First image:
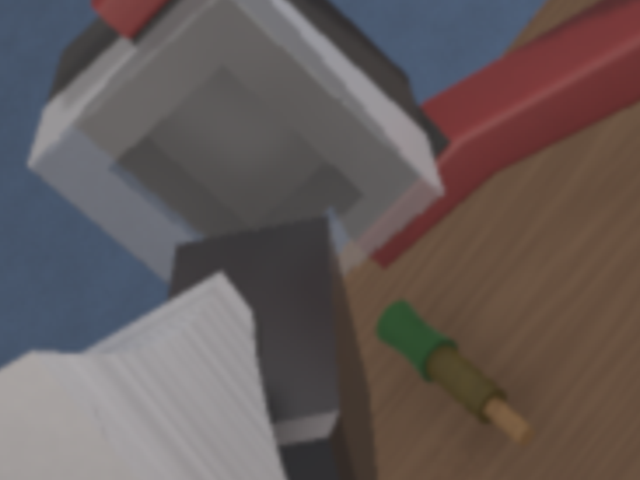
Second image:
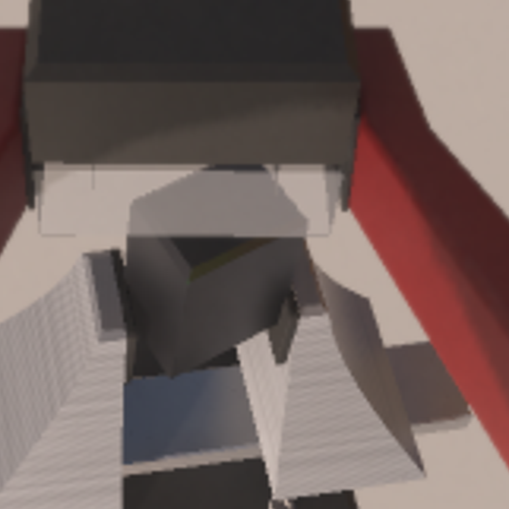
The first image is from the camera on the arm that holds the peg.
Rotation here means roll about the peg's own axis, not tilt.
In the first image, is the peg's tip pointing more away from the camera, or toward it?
Away
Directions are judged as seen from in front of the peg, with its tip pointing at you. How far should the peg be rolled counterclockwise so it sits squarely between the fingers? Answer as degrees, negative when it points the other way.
-21
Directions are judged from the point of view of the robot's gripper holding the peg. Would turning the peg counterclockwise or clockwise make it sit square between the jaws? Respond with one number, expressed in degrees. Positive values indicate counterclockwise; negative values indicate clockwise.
+21
